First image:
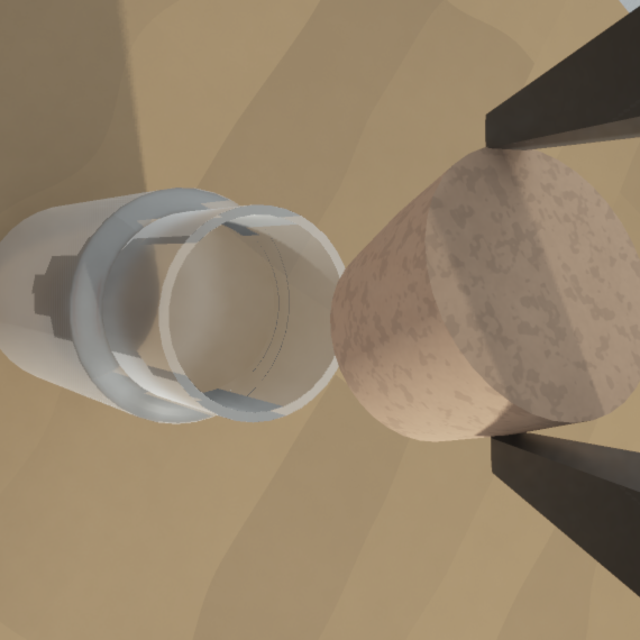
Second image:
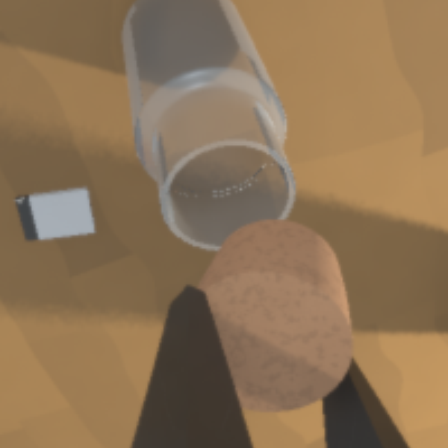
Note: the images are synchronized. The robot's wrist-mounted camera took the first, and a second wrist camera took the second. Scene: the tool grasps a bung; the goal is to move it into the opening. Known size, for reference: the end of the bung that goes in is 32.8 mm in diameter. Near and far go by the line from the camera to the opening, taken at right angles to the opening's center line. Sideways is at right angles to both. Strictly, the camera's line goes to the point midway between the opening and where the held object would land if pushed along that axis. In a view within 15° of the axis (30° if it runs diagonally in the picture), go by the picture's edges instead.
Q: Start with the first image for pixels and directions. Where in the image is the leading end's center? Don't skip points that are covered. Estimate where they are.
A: (420, 337)

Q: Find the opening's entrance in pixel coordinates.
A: (261, 313)

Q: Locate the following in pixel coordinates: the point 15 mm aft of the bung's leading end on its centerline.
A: (485, 306)

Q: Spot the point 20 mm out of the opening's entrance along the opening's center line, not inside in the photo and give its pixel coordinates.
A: (322, 319)

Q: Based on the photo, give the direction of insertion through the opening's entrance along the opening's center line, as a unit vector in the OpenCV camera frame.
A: [-0.54, 0.02, 0.84]

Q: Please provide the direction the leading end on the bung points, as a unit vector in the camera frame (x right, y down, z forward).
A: [-0.50, 0.35, 0.79]

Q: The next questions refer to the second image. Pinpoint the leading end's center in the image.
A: (276, 276)

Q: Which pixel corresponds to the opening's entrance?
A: (228, 198)

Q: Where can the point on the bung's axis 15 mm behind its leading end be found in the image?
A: (271, 313)

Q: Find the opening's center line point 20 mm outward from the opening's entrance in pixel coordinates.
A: (241, 246)

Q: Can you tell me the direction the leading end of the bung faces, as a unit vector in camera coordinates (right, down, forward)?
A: [0.28, -0.49, 0.83]

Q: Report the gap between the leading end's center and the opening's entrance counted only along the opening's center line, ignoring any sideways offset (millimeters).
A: 36.2

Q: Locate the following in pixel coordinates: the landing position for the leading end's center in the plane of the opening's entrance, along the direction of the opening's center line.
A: (248, 184)

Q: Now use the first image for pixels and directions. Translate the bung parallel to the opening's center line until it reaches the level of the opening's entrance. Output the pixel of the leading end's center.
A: (294, 322)

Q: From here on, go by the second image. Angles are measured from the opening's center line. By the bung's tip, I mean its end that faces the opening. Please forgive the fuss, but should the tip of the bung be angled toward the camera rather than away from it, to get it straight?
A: Yes

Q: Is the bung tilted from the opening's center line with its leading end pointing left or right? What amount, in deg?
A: 13° right

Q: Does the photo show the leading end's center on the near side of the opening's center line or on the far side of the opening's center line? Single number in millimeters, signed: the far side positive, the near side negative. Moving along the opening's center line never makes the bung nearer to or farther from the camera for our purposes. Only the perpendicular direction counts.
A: -2.6

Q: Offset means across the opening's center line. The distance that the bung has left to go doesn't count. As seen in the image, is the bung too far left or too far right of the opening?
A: Too far right

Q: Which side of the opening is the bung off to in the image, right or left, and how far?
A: Right, 6.1 mm

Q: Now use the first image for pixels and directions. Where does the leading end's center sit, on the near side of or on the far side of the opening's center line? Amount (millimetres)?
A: 6.5 mm to the far side

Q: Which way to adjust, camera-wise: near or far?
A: Near.
